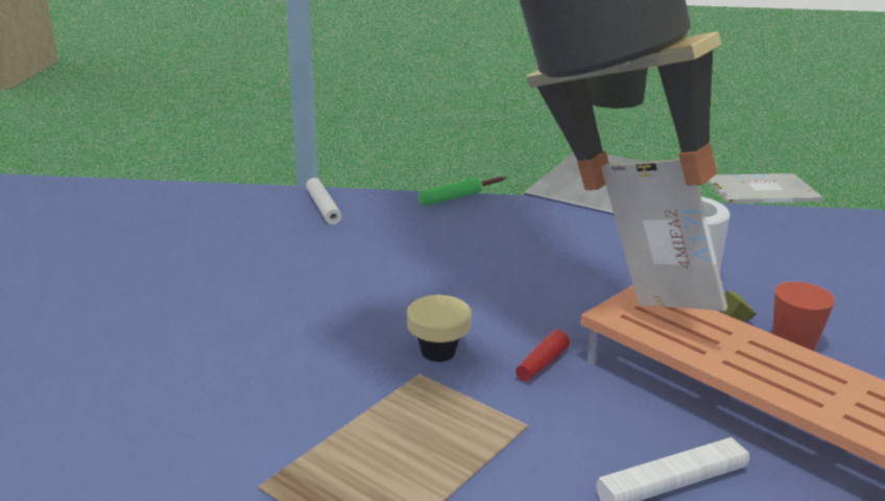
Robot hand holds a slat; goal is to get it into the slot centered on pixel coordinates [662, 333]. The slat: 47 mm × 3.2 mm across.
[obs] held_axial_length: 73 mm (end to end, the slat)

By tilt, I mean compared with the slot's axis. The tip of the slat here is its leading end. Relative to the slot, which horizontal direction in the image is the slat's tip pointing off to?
Right
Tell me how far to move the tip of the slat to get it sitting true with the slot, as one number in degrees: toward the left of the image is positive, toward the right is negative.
21°
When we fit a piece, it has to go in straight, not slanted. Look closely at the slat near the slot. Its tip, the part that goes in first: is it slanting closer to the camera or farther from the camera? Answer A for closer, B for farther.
A
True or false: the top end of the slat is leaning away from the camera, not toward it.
True
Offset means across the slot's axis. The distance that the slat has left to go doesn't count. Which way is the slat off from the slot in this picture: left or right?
right
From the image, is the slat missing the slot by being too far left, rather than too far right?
No
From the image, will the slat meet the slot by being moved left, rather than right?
Yes
